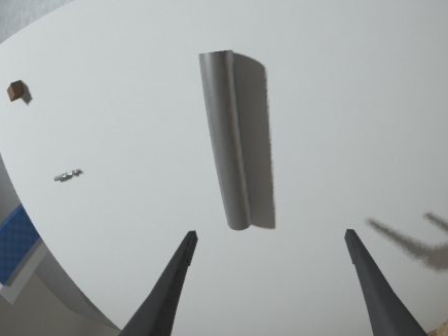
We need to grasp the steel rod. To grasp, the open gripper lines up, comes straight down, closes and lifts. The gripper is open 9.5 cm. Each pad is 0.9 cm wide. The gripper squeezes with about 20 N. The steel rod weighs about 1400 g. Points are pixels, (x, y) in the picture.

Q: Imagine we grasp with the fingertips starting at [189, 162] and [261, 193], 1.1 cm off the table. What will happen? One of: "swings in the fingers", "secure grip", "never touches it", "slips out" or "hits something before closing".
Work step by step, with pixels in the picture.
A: Way in: clear.
The fingers overlap it by 2.2 cm from their tips.
Width at the pads: 4.2 cm
Once gripped, the pads press on it about 30° from head-on.
Weight: about 1400 g
Center of mass: [227, 150], 4.5 cm horizontally from the middle of where it's gripped
That's more twist than the pads can resist.
Answer: swings in the fingers
